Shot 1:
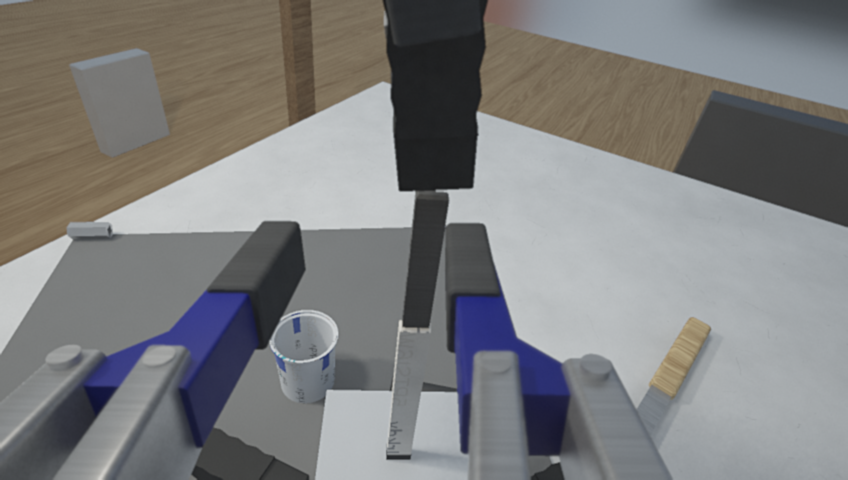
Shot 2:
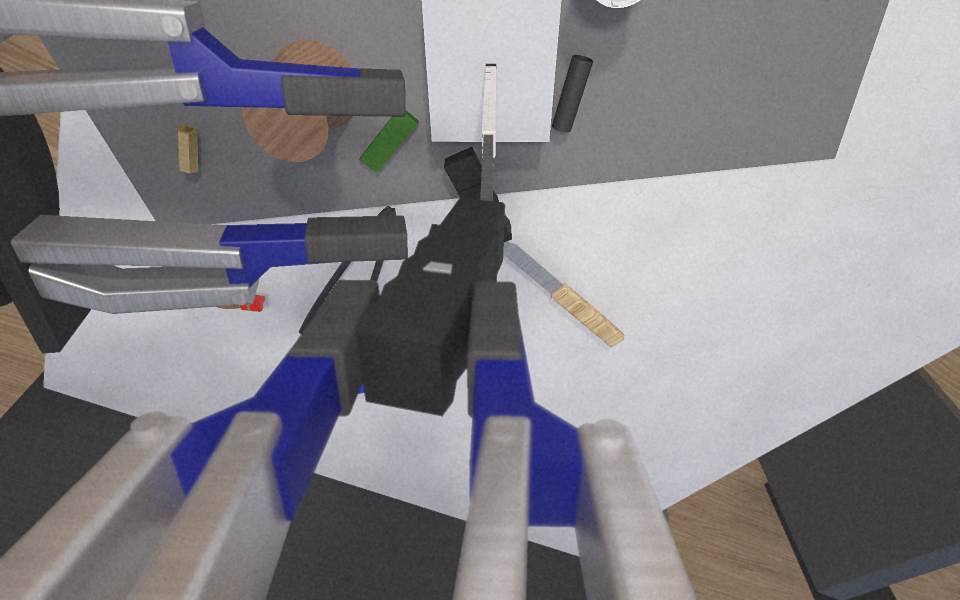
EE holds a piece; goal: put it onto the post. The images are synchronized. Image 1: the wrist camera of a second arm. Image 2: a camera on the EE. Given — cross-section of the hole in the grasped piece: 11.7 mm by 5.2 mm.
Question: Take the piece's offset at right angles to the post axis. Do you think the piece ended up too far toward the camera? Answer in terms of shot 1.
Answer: Yes
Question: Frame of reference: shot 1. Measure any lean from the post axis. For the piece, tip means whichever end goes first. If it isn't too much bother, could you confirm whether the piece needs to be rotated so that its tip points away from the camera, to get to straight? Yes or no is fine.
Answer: No
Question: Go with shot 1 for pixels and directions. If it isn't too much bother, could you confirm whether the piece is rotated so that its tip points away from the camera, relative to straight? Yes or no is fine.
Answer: Yes
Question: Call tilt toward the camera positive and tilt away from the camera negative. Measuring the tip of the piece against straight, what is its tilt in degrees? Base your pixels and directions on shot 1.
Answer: -13°
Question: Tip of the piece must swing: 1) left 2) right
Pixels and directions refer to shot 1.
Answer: 1
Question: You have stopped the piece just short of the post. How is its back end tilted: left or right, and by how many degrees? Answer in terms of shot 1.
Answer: Left, 6°
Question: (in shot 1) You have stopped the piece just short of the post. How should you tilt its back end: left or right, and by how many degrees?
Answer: Right, 6°
